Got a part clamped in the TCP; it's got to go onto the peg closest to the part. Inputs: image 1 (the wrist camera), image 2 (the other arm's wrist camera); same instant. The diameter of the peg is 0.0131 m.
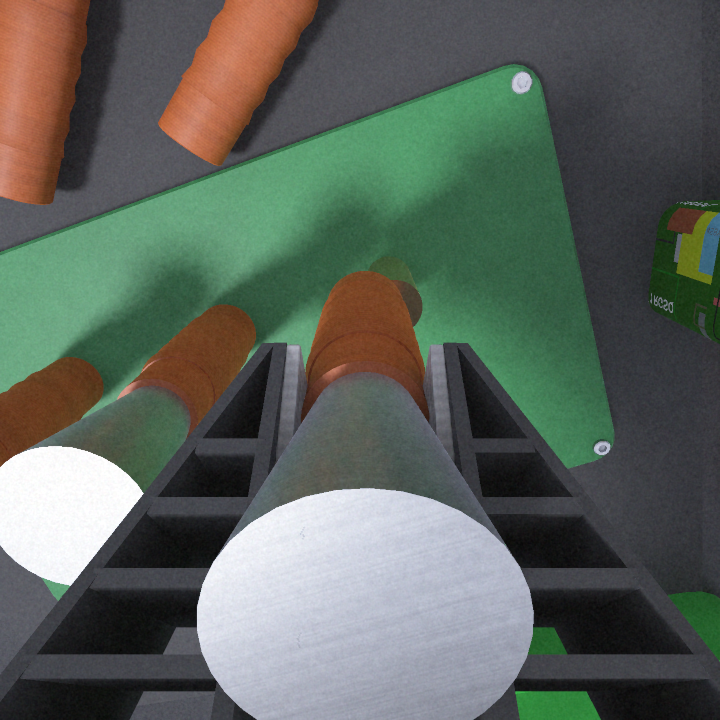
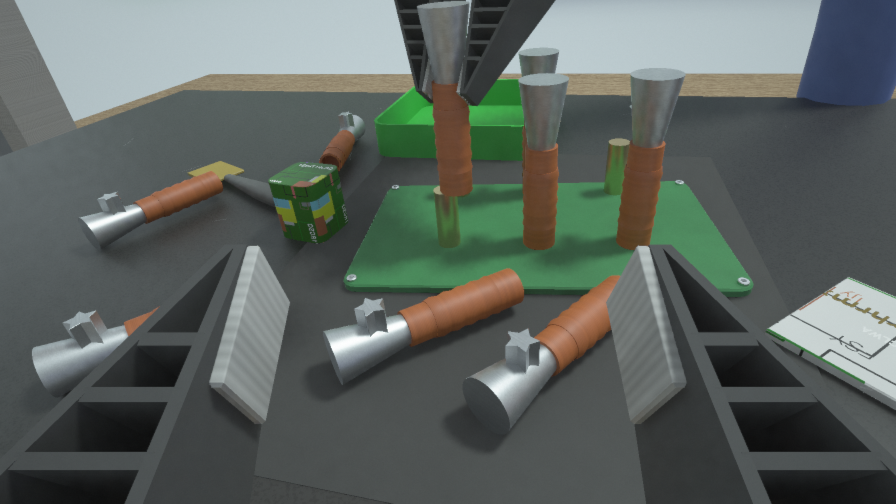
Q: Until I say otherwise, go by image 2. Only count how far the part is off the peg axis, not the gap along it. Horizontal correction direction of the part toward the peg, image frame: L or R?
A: L
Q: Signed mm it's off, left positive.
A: -6.2 mm
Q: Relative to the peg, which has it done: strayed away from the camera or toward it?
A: toward
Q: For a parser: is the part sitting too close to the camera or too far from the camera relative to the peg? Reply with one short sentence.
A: It is too close to the camera.
